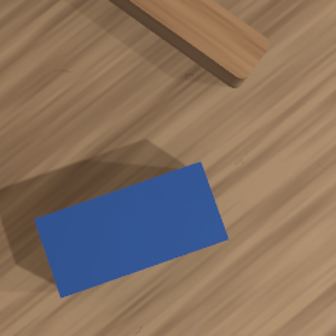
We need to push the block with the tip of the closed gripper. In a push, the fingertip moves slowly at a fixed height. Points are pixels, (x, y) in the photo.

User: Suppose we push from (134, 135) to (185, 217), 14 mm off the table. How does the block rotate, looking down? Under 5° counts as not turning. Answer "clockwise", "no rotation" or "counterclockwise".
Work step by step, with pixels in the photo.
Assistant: In the photo, it goes mostly down.
The center of mass is at (131, 229).
The push's line passes right of the center of mass.
Pushing down, right of the center of mass, turns it clockwise.
Answer: clockwise
